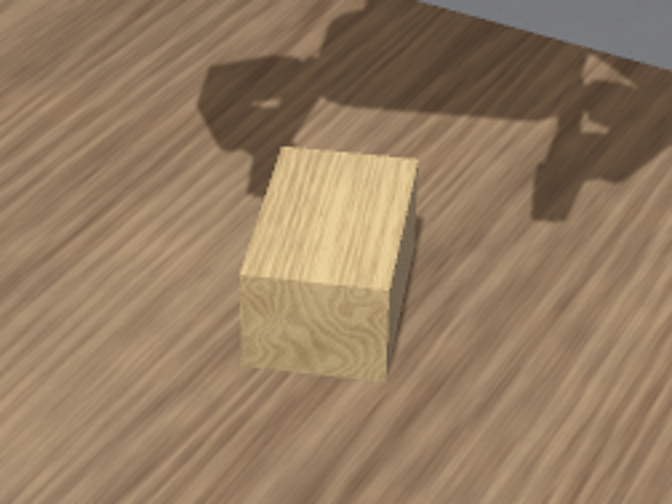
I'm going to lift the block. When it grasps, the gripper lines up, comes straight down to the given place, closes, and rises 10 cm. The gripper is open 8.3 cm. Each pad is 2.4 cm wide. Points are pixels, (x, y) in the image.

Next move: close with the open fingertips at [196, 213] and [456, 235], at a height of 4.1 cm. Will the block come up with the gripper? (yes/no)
no
